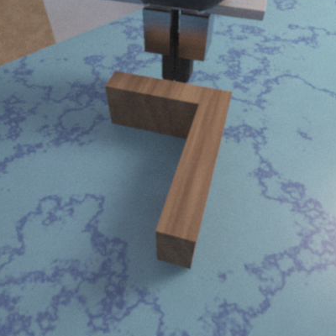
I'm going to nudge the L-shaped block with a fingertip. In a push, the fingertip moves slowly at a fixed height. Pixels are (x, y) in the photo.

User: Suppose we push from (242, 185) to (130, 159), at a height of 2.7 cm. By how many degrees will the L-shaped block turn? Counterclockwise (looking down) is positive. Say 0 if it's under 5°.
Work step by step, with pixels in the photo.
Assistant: In the photo, it goes mostly left.
The center of mass is at (180, 141). Projected to the push's height, it's at (181, 129).
The push's line passes below the center of mass.
Pushing left, below the center of mass, turns it clockwise.
Answer: -47
